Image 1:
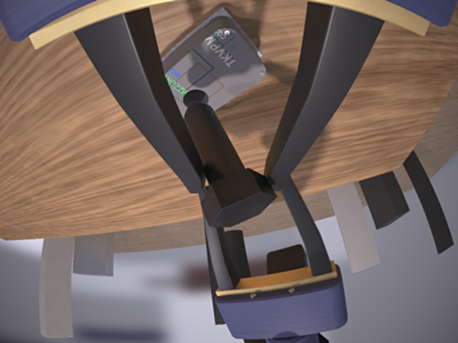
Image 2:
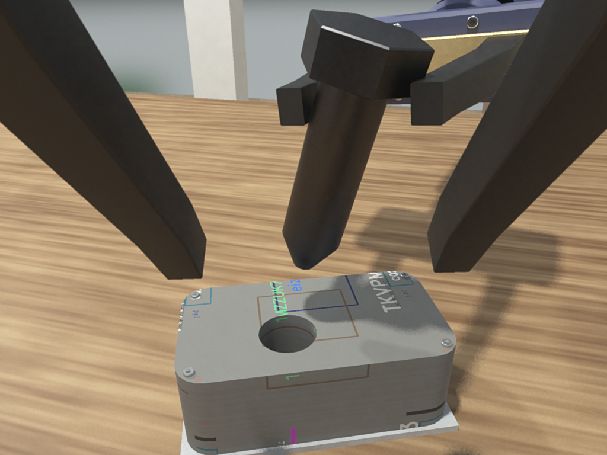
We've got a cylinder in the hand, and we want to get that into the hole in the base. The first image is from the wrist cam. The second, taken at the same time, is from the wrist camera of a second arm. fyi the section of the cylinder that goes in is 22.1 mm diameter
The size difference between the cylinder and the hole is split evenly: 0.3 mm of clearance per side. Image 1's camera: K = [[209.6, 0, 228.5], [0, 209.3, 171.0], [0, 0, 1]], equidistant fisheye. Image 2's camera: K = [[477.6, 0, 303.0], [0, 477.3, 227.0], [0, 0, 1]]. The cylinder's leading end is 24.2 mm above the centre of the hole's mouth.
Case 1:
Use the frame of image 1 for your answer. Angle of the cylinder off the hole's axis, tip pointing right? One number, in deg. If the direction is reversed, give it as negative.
-15
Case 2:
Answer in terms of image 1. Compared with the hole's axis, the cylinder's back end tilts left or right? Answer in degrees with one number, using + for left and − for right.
-15
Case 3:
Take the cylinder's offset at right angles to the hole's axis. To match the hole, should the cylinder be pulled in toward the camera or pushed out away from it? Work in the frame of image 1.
Pushed out
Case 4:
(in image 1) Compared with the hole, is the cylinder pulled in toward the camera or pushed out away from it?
Pulled in
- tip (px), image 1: (193, 105)
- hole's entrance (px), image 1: (195, 99)
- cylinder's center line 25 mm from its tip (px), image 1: (204, 127)
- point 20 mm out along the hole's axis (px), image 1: (196, 115)
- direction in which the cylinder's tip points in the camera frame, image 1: [-0.38, -0.79, 0.49]
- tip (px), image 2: (303, 262)
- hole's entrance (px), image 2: (287, 332)
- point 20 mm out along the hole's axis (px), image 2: (286, 290)
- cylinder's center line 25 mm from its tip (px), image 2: (318, 210)
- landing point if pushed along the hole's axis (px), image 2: (303, 313)
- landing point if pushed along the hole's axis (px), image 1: (193, 86)
